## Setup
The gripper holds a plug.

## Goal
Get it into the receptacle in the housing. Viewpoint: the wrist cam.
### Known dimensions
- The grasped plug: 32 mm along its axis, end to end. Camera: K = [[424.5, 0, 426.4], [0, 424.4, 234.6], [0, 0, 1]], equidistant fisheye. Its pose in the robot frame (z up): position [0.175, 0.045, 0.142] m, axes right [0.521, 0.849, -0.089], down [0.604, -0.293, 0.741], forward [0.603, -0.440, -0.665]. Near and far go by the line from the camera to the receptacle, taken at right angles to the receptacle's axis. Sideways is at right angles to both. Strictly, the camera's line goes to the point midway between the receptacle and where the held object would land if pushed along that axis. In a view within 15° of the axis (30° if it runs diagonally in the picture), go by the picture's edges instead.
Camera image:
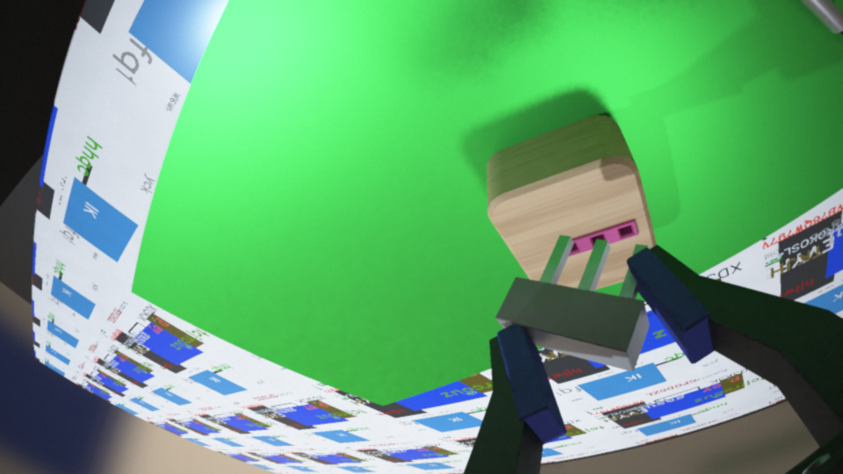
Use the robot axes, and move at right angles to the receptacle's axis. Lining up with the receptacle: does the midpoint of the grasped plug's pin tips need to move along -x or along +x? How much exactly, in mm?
38.6 mm +x
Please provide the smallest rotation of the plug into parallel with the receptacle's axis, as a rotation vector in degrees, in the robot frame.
[-29, 0, 0]
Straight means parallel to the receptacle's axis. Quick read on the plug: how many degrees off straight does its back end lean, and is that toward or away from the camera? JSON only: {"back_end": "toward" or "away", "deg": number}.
{"back_end": "away", "deg": 2}
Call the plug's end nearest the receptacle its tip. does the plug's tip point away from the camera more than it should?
no
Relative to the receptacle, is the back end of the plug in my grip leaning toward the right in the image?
No
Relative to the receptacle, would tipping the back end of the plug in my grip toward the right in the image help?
Yes
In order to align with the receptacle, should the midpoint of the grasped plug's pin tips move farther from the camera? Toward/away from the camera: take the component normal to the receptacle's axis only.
Yes
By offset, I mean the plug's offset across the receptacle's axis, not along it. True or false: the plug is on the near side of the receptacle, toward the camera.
True
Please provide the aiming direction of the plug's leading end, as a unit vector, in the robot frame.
[0.01, 0.48, -0.88]
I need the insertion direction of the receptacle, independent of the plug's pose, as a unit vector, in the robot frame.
[0.00, 0.00, -1.00]
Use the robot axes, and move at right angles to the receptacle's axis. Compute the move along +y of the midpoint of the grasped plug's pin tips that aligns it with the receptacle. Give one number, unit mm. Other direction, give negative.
-4.9
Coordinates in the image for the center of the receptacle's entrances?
[598, 240]
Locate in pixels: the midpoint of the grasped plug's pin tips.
[603, 243]
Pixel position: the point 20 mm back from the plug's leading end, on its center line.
[580, 304]
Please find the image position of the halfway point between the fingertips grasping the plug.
[581, 306]
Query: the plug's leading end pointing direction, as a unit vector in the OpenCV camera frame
[0.49, -0.79, 0.38]
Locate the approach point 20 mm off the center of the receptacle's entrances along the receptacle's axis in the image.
[607, 280]
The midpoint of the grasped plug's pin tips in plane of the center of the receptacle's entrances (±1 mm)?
No
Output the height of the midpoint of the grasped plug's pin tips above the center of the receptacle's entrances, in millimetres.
33.7
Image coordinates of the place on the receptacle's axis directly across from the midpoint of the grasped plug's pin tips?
[613, 311]
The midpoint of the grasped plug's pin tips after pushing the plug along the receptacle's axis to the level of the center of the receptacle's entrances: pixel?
[583, 168]
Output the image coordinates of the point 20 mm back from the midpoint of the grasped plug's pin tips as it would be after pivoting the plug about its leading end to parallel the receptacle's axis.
[616, 302]
